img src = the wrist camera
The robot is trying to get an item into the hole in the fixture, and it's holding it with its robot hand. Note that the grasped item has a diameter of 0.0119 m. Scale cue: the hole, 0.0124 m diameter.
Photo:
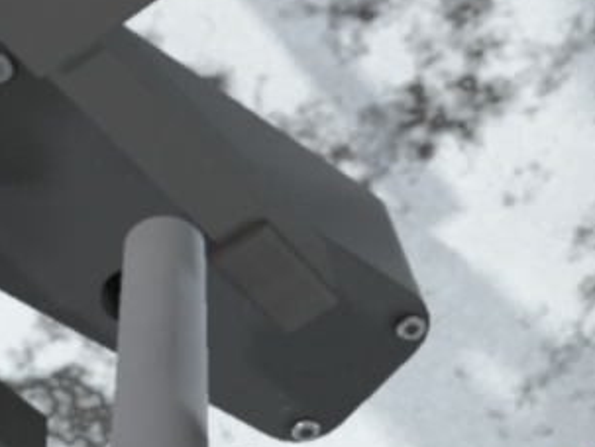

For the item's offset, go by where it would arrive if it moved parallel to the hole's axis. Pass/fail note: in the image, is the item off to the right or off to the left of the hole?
Off to the right

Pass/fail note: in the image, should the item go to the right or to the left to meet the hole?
To the left

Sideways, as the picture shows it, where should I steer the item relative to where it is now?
Further left

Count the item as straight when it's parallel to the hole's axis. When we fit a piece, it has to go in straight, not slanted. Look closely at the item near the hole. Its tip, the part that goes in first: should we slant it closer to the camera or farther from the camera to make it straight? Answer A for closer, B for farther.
B

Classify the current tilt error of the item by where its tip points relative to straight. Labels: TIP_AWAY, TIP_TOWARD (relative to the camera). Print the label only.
TIP_TOWARD

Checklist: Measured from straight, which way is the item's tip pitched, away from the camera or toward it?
The tip is pitched 4° toward the camera.

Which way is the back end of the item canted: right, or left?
It's canted left.

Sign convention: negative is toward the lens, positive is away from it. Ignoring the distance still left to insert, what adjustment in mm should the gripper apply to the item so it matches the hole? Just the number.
21

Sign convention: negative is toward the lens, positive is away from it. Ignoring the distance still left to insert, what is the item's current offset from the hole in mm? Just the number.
-21

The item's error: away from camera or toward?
Toward the camera.
